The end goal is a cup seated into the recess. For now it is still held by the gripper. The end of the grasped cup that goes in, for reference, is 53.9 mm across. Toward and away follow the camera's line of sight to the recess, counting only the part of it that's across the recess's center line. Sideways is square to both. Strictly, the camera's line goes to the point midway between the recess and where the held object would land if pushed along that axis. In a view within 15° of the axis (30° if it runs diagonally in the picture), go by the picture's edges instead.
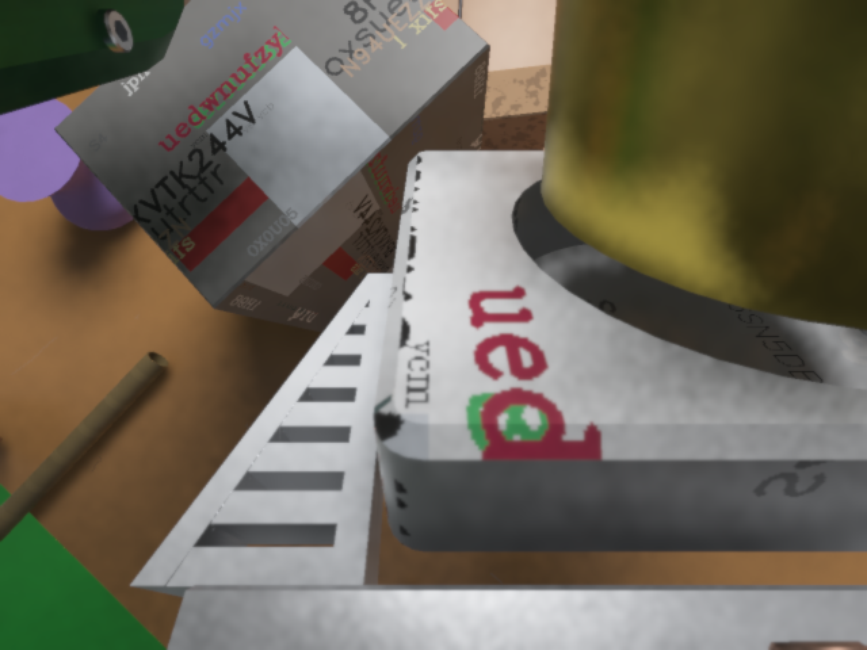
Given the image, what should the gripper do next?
It's lined up and straight, so push it straight in.
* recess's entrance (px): [725, 231]
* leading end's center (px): [743, 204]
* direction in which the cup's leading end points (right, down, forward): [0.00, 0.77, 0.63]
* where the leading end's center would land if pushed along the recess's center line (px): [728, 235]
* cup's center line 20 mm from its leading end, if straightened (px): [834, 21]
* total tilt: 0 degrees
